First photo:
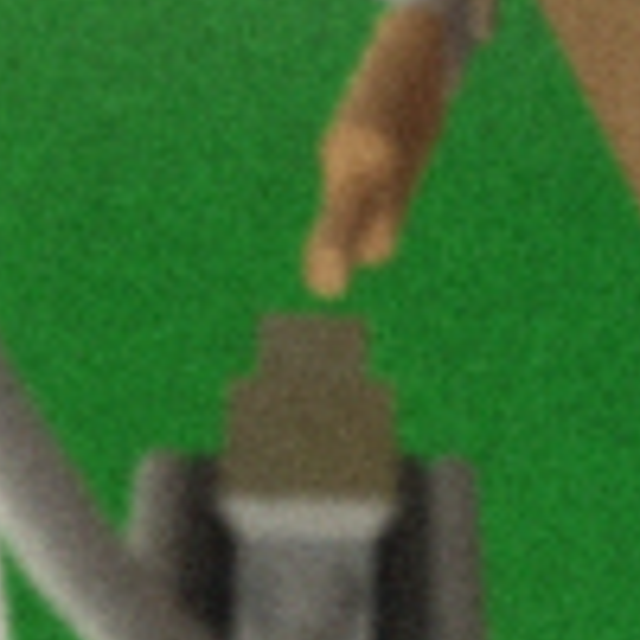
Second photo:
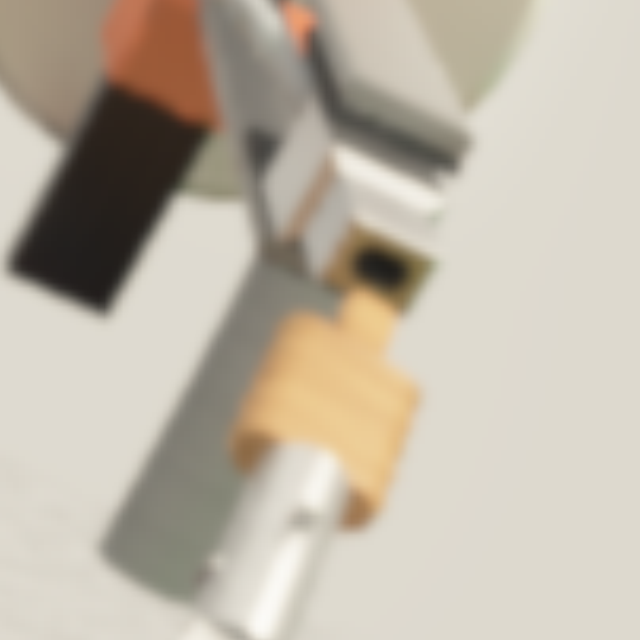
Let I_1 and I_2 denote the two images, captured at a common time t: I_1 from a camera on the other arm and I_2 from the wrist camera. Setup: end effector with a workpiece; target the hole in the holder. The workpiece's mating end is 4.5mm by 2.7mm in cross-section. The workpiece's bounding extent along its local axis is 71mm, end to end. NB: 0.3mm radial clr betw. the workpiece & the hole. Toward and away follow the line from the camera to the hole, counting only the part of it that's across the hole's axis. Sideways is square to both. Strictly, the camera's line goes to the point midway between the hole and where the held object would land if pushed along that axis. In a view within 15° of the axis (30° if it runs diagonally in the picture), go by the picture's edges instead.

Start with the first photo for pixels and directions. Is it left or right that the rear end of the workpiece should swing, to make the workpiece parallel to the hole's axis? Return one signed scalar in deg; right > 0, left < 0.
-17
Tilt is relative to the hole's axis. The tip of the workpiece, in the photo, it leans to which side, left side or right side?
left
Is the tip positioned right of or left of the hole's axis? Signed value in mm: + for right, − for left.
1
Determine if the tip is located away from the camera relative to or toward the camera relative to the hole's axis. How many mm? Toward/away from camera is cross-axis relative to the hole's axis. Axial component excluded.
2 mm toward
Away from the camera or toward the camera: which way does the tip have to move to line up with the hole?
Away
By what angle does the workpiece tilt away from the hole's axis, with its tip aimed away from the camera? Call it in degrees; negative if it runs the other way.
14
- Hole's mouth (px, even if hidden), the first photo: x=312, y=368
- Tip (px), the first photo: x=325, y=270
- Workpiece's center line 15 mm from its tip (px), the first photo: x=388, y=130
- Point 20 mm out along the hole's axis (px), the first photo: x=316, y=217
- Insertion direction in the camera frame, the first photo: [-0.06, 0.36, -0.93]
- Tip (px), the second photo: x=370, y=312
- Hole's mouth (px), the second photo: x=381, y=268
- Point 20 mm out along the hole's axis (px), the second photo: x=420, y=380
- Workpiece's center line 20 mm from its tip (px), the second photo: x=310, y=461
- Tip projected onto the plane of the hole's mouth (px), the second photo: x=354, y=265
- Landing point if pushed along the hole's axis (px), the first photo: x=323, y=341
